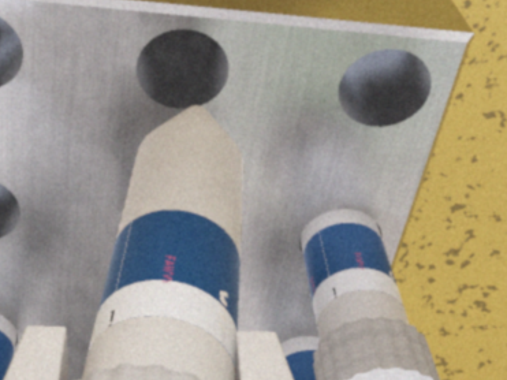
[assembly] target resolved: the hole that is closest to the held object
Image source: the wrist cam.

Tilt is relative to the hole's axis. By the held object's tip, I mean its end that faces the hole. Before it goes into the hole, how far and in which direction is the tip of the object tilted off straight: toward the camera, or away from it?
3° away from the camera
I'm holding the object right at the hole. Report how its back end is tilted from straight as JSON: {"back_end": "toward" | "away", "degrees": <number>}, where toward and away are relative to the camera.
{"back_end": "toward", "degrees": 3}
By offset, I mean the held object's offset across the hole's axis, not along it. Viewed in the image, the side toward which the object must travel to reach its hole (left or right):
Left
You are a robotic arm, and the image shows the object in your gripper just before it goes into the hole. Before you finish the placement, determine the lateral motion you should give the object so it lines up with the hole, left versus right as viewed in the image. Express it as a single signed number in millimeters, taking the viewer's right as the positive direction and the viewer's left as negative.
-3 mm
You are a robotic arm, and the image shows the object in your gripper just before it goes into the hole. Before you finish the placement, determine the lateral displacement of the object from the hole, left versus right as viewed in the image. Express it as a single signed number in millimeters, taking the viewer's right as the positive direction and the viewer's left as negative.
+3 mm
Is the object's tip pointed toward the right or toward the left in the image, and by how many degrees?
Toward the right, 6°
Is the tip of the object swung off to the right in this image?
Yes.
